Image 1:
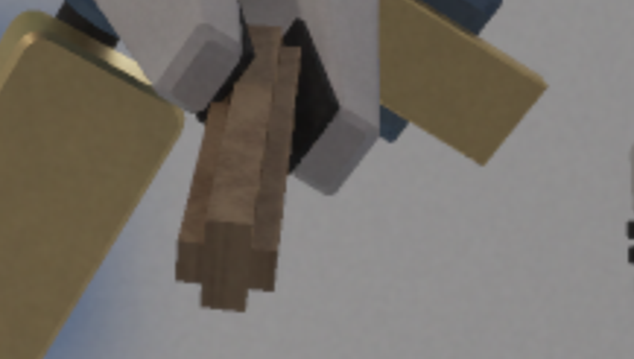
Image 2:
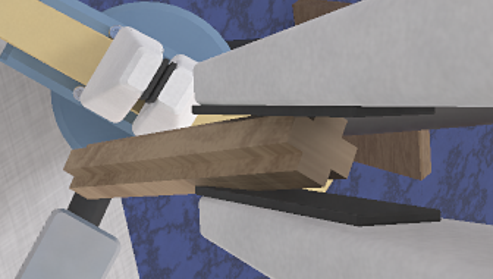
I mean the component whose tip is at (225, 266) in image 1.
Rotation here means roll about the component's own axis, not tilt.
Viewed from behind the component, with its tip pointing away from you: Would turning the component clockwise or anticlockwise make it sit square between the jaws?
anticlockwise

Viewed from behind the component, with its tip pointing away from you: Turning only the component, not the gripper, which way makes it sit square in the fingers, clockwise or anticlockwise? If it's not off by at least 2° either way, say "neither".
anticlockwise

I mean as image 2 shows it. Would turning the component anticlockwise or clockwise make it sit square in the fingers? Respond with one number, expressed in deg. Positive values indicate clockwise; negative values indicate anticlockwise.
-31

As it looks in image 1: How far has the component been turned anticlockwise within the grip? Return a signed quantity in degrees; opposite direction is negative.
+31
